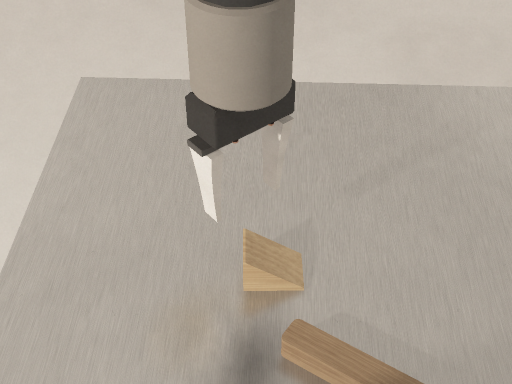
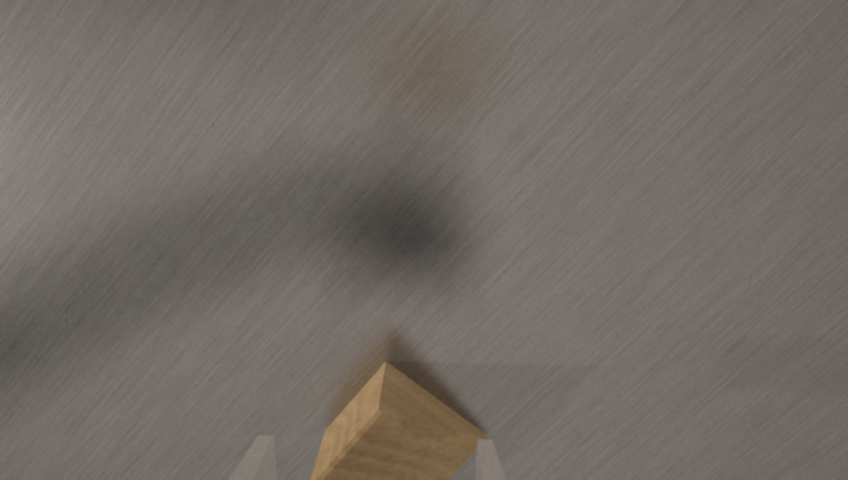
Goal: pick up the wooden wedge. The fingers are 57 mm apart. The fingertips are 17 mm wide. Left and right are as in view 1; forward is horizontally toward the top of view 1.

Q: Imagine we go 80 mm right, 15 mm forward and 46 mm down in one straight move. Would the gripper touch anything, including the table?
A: No
